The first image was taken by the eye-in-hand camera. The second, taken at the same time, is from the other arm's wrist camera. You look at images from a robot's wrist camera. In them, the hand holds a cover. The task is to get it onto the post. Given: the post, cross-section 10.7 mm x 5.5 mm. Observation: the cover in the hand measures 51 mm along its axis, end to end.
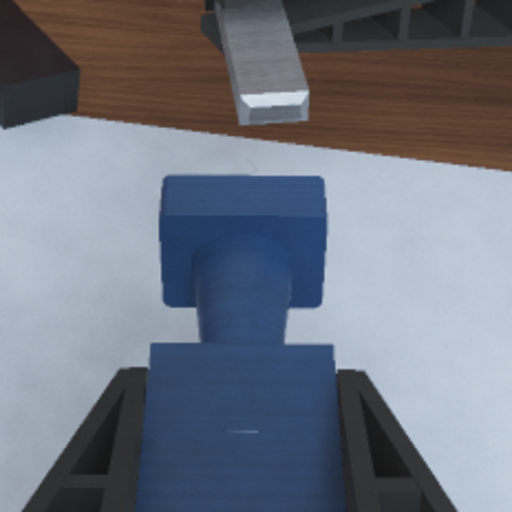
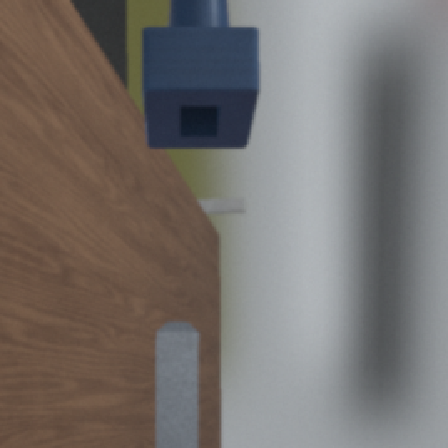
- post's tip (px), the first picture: x=275, y=113
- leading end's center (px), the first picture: x=243, y=221
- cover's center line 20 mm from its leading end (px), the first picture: x=242, y=326
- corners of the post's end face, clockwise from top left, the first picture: x=250, y=107, x=301, y=104, x=300, y=118, x=249, y=122
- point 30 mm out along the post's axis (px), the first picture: x=307, y=237
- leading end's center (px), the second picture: x=199, y=122
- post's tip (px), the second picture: x=177, y=323
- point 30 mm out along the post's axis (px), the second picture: x=178, y=97
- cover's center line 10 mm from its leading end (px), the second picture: x=198, y=53
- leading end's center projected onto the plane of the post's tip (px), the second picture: x=197, y=326
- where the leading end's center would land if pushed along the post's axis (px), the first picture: x=219, y=100

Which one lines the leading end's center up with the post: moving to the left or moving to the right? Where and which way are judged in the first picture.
right

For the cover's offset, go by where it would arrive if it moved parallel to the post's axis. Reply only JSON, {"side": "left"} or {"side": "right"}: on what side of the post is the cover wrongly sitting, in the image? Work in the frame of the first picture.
{"side": "left"}

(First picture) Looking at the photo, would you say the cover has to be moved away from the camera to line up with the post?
Yes

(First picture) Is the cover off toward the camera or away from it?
toward

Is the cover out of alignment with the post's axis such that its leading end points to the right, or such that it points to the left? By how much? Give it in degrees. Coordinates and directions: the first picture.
7.3° right

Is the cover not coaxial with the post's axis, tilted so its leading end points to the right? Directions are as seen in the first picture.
yes

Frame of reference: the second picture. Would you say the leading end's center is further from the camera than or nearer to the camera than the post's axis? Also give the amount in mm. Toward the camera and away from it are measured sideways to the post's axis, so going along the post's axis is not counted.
8.7 mm further

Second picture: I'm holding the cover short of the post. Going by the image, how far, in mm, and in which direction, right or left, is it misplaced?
2.9 mm, right

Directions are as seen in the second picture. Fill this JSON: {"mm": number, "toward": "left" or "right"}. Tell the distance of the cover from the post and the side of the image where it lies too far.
{"mm": 2.9, "toward": "right"}

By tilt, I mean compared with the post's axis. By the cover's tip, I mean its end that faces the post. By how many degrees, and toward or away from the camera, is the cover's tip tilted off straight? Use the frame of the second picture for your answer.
7.3 degrees, toward the camera.
